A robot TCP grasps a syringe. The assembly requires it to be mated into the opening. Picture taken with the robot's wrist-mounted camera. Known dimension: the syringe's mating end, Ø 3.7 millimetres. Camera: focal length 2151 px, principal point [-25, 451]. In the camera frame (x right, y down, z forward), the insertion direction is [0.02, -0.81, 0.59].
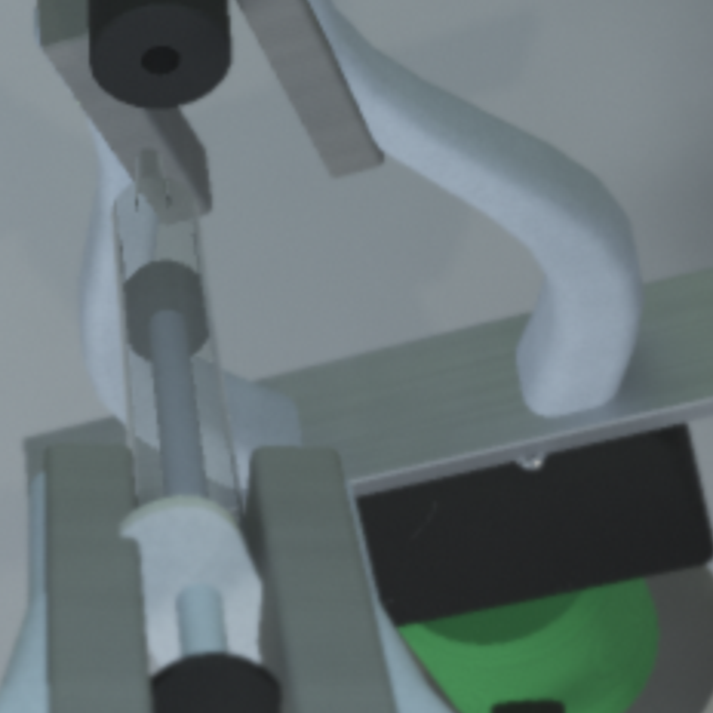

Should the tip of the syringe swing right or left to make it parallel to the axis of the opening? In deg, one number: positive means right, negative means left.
2

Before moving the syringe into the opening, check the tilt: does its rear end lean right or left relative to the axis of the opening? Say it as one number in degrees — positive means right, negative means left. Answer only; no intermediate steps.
2

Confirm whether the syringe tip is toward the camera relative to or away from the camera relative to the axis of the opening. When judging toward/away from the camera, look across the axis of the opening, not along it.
Away

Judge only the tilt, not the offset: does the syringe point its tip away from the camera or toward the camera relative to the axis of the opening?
Away

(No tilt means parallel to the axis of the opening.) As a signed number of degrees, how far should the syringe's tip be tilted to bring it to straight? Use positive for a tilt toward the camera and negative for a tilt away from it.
+22°
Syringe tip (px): [148, 160]
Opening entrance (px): [160, 60]
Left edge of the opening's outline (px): [141, 61]
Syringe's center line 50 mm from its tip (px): [174, 387]
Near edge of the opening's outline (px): [160, 46]
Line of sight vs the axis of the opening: 44°
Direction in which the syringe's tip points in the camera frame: [0.02, -0.53, 0.85]
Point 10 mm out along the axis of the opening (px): [163, 124]
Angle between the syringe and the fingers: 0°
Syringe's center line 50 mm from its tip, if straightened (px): [163, 537]
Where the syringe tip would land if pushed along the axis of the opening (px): [145, 92]
